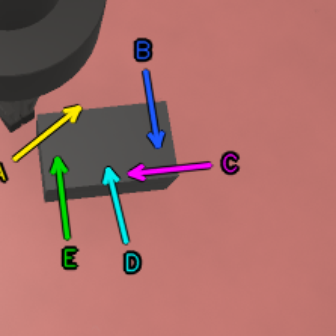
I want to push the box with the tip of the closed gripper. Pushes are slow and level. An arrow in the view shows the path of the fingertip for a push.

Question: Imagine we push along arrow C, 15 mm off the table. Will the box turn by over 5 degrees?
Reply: Yes
